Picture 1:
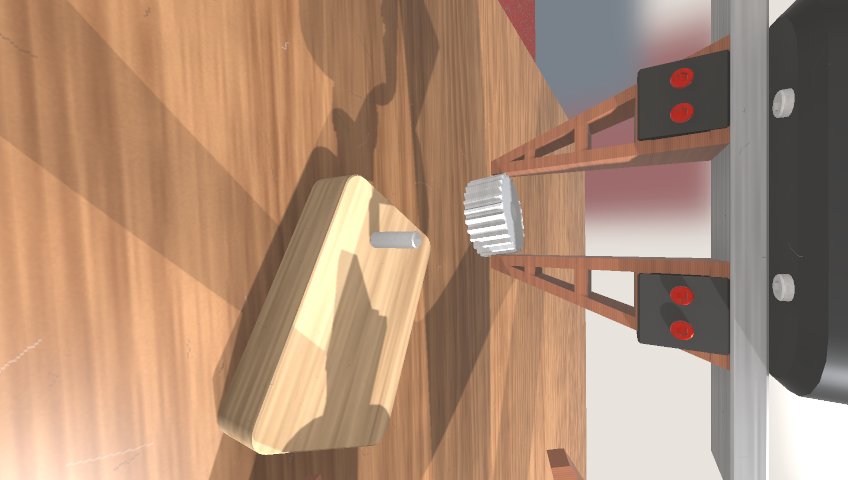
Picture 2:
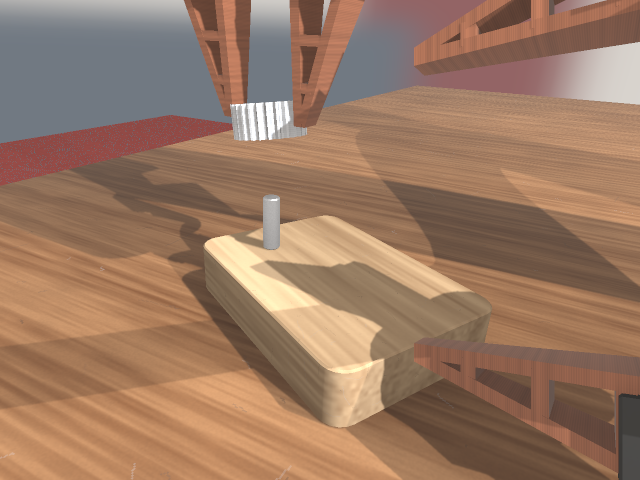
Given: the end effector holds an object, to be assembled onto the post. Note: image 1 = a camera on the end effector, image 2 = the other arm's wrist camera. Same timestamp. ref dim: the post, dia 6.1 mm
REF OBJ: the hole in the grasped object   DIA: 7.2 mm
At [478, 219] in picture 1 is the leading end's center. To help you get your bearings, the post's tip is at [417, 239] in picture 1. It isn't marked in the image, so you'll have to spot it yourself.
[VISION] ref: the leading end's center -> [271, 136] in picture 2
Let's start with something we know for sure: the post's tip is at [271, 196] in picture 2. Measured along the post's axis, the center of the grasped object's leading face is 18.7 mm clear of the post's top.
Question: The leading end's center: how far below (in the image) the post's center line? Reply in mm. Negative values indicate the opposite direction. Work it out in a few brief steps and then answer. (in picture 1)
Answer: Leading end at [478, 219], post at [417, 239]
Gap along the axis ≈ 18.7 mm
Pushed straight on, it lands at [431, 220]
Its miss has a component of 18.8 px toward the top of the picture
Scale that way ≈ 2.77 px/mm
Offset = 18.8 / 2.77 = 6.8 mm
So: -6.8
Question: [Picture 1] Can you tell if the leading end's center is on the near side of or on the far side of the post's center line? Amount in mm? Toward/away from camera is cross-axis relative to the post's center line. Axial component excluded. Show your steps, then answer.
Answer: Picture 1: leading end at [478, 219], post at [417, 239]
Picture 2: leading end at [271, 136], post at [271, 196]
Let g be the gap along the axis, d the offset away from picture 1's camera, and s the offset downward in picture 1
s ≈ -6.8 mm
In picture 1 it looks 21.0 mm out along the axis: 0.84 g + 0.55 d + 0.02 s = 21.0
In picture 2 it looks -0.1 mm across the axis (right is positive): 0.56 d + 0.83 s = -0.1
Solving: g = 18.7 mm, d = 9.9 mm
So: Far side, 9.9 mm
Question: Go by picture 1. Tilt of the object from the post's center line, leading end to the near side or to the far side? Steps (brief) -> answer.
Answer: If it were straight, the object would be seen about 68° from end-on
It's seen about 71° from end-on
Its rear end leans 71 - 68 = 3° to the far side, so its leading end points to the near side
So: Near side
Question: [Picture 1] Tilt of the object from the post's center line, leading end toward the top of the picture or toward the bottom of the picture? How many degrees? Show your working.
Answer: Leading end at [478, 219]
10 mm back along its center line: [507, 213]
If it were straight, that would be at [507, 218]
The difference has a component of 4.4 px toward the top of the picture
At about 3.06 px/mm, that's 4.4 / 3.06 = 1.4 mm
Its rear end leans asin(1.4 / 10) = 8° that way, so its leading end points toward the bottom of the picture
So: Down, 8 degrees
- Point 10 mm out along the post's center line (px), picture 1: [442, 239]
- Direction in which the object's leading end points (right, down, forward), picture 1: [-0.86, 0.15, 0.48]
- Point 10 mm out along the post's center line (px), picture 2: [271, 169]
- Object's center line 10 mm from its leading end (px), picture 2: [268, 107]
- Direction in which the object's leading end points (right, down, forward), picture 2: [0.06, 0.95, 0.30]
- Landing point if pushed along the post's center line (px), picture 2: [271, 186]
